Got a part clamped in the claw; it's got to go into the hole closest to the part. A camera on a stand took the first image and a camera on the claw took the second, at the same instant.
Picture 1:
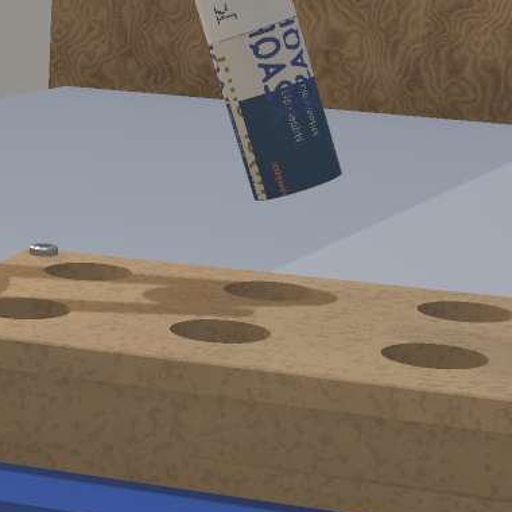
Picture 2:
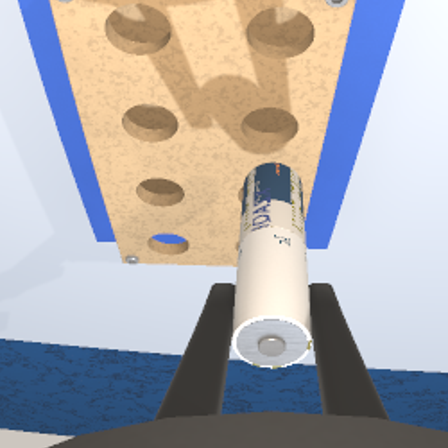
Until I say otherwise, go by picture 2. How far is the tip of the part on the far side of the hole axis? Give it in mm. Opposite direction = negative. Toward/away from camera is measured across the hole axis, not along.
4.2

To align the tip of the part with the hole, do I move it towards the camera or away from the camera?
towards

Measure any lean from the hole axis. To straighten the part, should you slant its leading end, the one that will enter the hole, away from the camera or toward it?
toward

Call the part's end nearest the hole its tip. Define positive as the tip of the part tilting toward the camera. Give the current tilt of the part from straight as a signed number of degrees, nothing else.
-20.5
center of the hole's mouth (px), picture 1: (269, 290)
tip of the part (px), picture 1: (298, 187)
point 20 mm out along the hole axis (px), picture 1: (276, 194)
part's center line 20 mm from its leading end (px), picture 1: (270, 92)
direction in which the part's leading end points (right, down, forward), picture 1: [0.31, 0.94, 0.16]
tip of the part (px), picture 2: (272, 186)
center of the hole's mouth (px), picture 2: (269, 127)
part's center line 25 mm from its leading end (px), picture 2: (272, 235)
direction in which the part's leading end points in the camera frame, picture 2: [0.00, -0.71, 0.70]
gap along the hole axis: 21.6 mm
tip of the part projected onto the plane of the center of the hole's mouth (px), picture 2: (272, 135)
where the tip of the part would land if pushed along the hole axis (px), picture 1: (290, 291)

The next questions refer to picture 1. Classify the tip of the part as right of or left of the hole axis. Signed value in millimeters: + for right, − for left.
4.3

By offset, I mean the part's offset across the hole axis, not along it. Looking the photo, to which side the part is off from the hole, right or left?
Right
